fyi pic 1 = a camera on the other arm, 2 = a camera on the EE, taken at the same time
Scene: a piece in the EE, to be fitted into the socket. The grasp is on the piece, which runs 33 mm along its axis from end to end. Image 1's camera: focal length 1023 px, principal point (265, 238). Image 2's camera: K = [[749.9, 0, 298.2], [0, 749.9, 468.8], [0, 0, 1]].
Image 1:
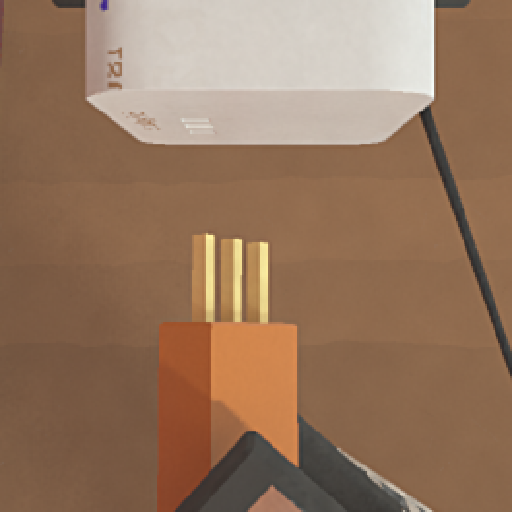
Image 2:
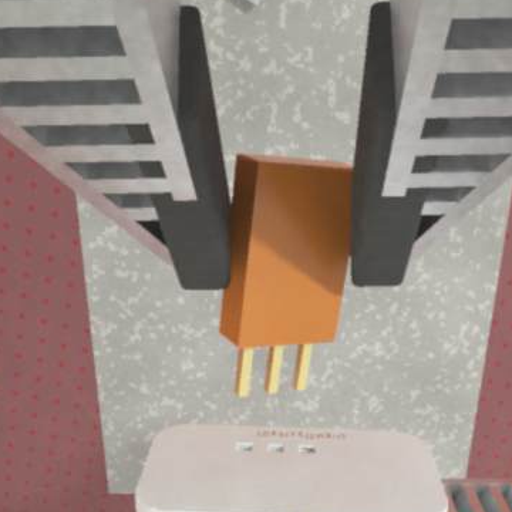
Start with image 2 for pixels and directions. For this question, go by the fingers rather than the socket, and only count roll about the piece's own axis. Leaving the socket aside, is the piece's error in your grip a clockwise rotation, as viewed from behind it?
No
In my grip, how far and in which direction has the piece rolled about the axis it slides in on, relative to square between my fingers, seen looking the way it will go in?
31° counterclockwise
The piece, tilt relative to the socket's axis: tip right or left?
left
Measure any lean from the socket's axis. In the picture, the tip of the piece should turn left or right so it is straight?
right
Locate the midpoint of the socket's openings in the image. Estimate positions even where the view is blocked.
(276, 447)
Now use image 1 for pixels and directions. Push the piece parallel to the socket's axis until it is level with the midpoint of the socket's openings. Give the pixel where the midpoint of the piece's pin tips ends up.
(231, 127)
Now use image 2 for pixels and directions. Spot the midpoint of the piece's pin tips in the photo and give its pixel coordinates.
(270, 391)
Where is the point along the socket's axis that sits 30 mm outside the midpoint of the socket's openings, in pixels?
(282, 263)
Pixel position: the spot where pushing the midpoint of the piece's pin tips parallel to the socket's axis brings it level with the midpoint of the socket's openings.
(268, 456)
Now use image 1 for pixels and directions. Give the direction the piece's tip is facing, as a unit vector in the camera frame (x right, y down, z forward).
[0.00, -1.00, 0.10]
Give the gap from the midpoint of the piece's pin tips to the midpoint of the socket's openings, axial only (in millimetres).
11.3 mm
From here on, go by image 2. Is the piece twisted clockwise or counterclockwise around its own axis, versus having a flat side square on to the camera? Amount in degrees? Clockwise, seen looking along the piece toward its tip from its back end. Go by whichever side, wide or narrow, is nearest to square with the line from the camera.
counterclockwise, 32 degrees
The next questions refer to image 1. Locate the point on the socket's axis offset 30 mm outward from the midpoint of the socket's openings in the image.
(199, 424)
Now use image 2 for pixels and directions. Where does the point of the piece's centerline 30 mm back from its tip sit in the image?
(298, 185)
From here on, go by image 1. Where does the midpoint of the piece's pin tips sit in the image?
(231, 239)
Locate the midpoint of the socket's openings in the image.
(199, 126)
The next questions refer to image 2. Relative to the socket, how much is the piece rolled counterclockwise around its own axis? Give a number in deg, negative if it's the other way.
31
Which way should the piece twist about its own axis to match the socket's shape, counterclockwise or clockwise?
clockwise
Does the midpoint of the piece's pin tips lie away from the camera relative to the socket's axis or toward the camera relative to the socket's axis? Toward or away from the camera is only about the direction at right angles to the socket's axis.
toward
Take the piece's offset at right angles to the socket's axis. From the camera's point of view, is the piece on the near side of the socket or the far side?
The near side.
